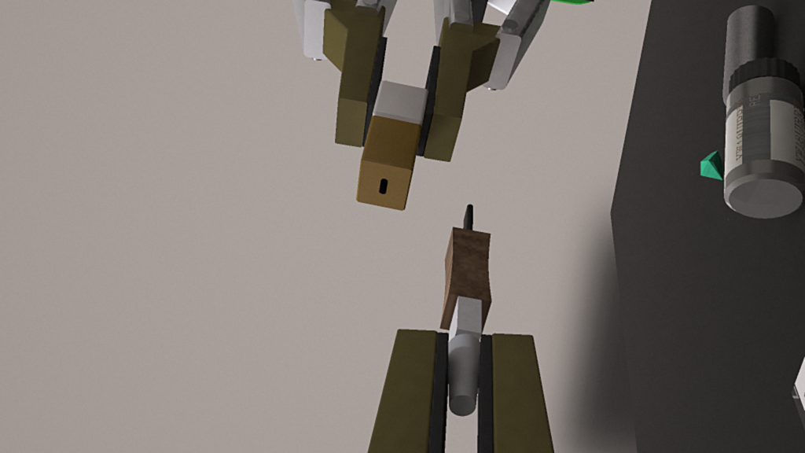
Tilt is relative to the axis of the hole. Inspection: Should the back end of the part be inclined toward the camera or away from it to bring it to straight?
The back end should be inclined 18° away from the camera.

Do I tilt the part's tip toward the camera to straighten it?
Yes.

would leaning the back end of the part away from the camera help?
yes

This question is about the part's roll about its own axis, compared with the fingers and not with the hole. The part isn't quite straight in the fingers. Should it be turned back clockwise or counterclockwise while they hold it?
It should be turned back counterclockwise, 10 degrees.

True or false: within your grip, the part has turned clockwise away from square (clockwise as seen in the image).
True

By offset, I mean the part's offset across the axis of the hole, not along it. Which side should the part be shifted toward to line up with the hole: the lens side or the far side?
the lens side

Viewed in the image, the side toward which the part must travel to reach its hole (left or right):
Left
